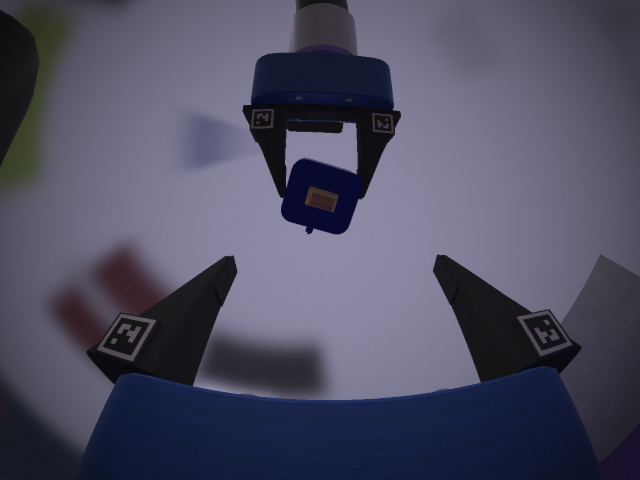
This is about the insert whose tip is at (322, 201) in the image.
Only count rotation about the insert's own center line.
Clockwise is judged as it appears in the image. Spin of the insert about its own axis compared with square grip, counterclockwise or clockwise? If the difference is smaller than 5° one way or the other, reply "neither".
clockwise
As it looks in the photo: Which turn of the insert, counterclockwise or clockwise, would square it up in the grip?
counterclockwise
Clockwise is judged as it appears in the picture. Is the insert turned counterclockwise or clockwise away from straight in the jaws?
clockwise
